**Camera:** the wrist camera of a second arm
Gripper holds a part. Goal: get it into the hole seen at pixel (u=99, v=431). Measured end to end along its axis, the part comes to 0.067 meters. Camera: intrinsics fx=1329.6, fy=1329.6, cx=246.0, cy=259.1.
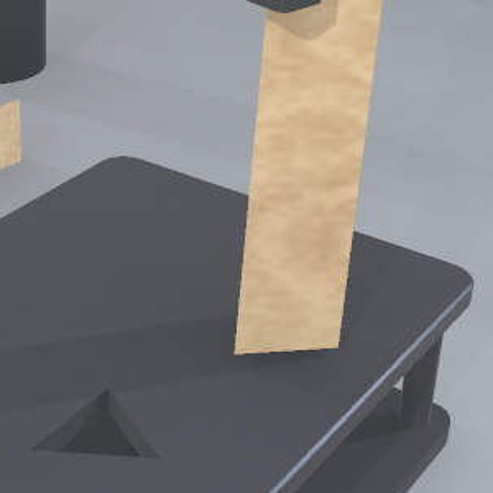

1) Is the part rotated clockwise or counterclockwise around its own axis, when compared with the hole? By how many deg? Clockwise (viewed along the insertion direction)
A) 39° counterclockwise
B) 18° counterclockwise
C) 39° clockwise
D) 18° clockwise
B
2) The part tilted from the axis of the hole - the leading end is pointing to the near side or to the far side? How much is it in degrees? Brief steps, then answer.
Leading end at [276, 336]
30 mm back along its center line: [300, 120]
If it were straight, that would be at [294, 130]
The difference has a component of 11.8 px to the far side
At about 3.38 px/mm, that's 11.8 / 3.38 = 3.5 mm
Its upper end leans asin(3.5 / 30) = 7° that way, so its leading end points to the near side
Final answer: near side, 7°
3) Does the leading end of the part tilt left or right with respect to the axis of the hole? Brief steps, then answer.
Leading end at [276, 336]
30 mm back along its center line: [300, 120]
If it were straight, that would be at [294, 130]
The difference has a component of 7.1 px right
At about 8.12 px/mm, that's 7.1 / 8.12 = 0.9 mm
Its upper end leans asin(0.9 / 30) = 2° that way, so its leading end points left
Final answer: left
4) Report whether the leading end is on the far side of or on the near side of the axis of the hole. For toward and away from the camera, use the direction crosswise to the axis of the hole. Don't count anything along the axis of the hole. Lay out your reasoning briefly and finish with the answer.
Leading end at [276, 336], hole at [99, 431]
Gap along the axis ≈ 1.0 mm
Pushed straight in, it lands at [276, 342]
Its miss has a component of 95.6 px to the far side
Scale that way ≈ 4.61 px/mm
Offset = 95.6 / 4.61 = 20.7 mm
Final answer: far side
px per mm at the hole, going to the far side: 5.2
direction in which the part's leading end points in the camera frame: [-0.09, 0.92, 0.39]
